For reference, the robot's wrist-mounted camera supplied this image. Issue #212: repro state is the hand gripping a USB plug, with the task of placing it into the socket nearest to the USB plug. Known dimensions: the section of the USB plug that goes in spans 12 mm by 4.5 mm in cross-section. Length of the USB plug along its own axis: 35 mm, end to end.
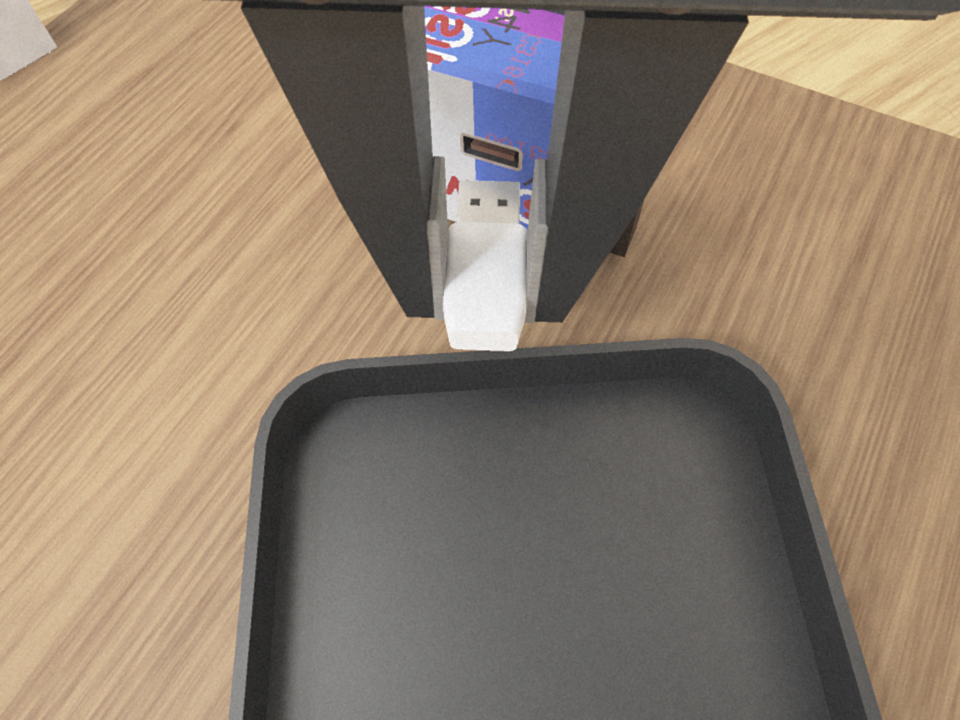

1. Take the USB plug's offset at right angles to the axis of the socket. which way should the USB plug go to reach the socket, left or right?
left
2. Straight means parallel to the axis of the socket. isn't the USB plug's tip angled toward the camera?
no
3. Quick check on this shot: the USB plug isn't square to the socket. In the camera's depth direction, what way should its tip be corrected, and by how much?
Toward the camera, 7°
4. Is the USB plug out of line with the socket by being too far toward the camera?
Yes
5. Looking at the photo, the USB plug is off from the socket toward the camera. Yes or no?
Yes
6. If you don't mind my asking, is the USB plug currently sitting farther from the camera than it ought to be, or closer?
closer
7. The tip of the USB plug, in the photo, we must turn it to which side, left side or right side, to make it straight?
right
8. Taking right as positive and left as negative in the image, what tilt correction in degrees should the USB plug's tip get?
19°
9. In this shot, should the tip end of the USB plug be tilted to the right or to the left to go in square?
It should be tilted to the right.
